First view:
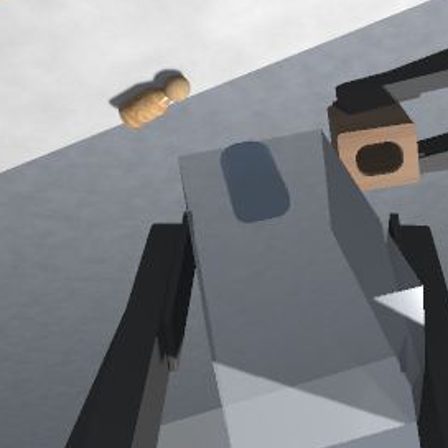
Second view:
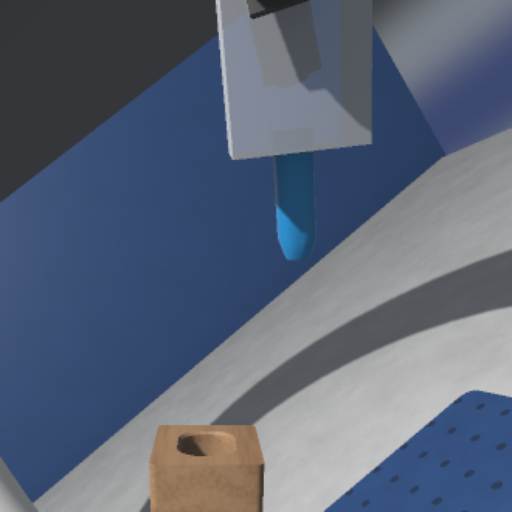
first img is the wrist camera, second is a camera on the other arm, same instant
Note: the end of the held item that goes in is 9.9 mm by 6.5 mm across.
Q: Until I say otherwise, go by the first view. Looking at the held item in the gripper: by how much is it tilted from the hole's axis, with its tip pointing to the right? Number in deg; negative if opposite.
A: -8

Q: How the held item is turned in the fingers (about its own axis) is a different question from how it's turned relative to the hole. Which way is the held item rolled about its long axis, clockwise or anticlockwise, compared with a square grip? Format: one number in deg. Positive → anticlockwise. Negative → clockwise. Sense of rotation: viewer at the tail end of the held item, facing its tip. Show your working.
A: Across its tip, its midline runs from (226, 155) to (259, 149)
Square in the fingers, that would run from (226, 153) to (259, 150)
So it's rolled about 7° anticlockwise
=> 7

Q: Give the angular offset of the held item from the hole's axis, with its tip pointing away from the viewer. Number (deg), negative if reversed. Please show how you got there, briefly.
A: Tip at (243, 152)
50 mm back along its center line: (301, 311)
If it were straight, that would be at (238, 288)
The difference has a component of 42.0 px away from the viewer
At about 6.58 px/mm, that's 42.0 / 6.58 = 6.4 mm
Its tail end leans asin(6.4 / 50) = 7° that way, so its tip points toward the viewer
=> -7

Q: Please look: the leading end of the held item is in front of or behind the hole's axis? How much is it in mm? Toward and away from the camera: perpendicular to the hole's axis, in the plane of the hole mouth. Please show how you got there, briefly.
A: The first view: tip at (243, 152), hole at (379, 158)
The second view: tip at (297, 256), hole at (206, 442)
Let g be the gap along the axis, d the offset away from the first view's camera, and s the offset to the right in the first view
s ≈ -28.6 mm
In the first view it looks -12.8 mm out along the axis: 0.4 g + 0.89 d + 0.2 s = -12.8
In the second view it looks 34.2 mm out along the axis: 0.95 g - 0.03 d - 0.3 s = 34.2
Solving: g = 26.3 mm, d = -19.8 mm
=> in front, 19.8 mm
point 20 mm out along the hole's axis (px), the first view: (395, 191)
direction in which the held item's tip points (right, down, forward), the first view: [-0.23, -0.40, 0.89]
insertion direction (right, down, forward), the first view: [-0.07, -0.32, 0.94]
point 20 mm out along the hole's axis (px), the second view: (207, 306)
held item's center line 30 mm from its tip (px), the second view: (288, 67)
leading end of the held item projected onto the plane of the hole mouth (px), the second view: (291, 395)
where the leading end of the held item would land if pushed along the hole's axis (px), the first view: (244, 113)
